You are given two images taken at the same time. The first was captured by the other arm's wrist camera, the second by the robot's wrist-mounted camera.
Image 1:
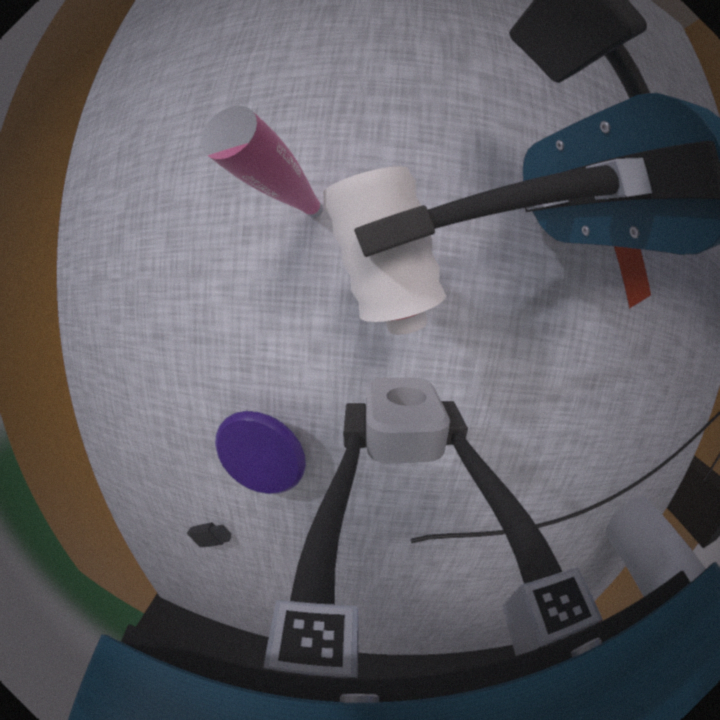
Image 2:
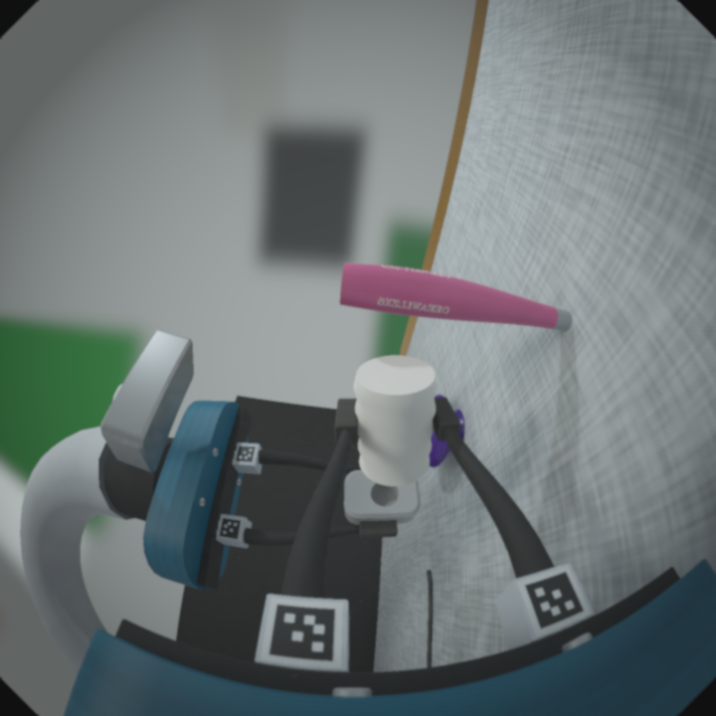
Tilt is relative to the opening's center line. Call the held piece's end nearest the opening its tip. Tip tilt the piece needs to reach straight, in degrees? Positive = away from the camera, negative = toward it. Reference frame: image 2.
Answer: +15°

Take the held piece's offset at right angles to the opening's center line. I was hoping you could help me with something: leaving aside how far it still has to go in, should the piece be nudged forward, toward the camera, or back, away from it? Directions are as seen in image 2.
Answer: forward

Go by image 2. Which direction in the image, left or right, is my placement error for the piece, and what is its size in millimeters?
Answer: Right, 2 mm

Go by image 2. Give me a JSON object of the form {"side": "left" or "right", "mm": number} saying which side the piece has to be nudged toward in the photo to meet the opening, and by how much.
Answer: {"side": "left", "mm": 2}

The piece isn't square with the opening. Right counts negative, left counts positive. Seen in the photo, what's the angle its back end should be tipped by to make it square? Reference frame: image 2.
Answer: -7°

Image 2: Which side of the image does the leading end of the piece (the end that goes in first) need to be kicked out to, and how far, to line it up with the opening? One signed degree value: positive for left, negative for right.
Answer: 7°

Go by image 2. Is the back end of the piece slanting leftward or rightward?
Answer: It slants leftward.
